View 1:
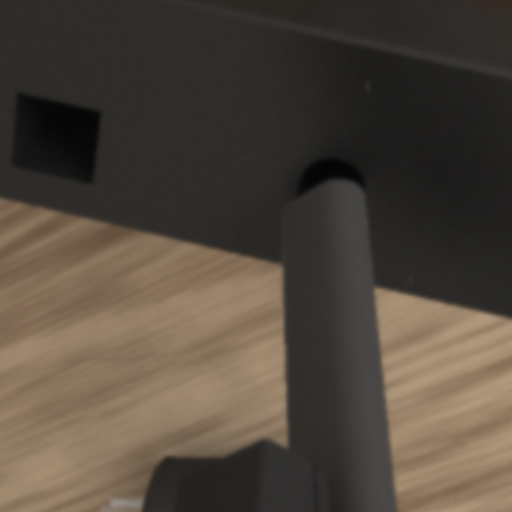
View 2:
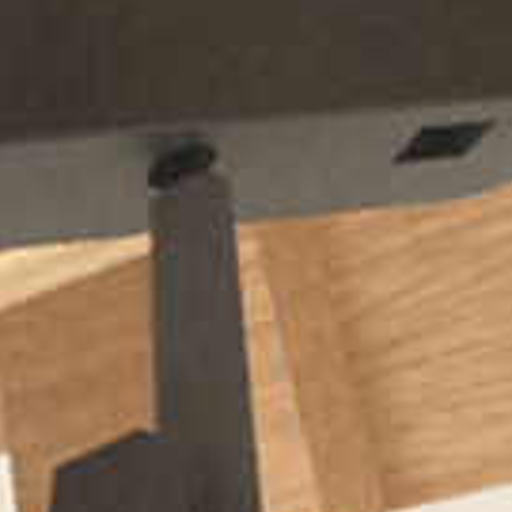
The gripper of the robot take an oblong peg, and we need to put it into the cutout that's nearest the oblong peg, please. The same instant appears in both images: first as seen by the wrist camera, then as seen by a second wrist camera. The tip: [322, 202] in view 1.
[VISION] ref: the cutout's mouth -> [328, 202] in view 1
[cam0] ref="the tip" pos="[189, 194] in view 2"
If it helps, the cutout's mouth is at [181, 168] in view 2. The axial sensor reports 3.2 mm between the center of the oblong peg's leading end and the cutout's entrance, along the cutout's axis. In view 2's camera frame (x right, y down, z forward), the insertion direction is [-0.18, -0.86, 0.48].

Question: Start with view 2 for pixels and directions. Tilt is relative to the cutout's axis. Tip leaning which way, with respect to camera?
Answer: Away from the camera.
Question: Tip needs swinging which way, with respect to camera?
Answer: Toward the camera.
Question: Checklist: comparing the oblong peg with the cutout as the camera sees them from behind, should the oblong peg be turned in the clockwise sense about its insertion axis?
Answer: No
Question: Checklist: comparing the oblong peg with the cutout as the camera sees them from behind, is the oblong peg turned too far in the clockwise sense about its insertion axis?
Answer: Yes
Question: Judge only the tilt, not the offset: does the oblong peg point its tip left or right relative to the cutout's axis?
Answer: Right
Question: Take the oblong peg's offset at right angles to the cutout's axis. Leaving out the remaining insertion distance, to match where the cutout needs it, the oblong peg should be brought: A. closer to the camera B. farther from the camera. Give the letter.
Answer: A
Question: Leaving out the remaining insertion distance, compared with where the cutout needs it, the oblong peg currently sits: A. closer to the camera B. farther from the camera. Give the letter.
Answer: B
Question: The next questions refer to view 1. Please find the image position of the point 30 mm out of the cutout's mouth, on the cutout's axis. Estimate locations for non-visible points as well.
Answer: [301, 339]
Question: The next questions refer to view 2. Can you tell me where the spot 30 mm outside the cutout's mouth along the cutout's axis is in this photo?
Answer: [229, 388]
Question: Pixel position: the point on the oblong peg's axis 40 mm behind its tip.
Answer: [206, 475]
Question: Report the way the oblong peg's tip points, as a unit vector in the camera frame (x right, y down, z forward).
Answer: [-0.01, -0.68, 0.73]
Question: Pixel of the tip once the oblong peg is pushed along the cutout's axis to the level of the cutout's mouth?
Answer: [185, 173]
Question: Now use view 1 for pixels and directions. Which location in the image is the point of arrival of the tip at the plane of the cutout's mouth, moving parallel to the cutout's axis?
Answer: [324, 190]
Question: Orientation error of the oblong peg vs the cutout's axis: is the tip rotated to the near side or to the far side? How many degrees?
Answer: Near side, 17°
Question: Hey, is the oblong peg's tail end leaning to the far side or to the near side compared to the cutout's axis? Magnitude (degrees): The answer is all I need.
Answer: Far side, 17°
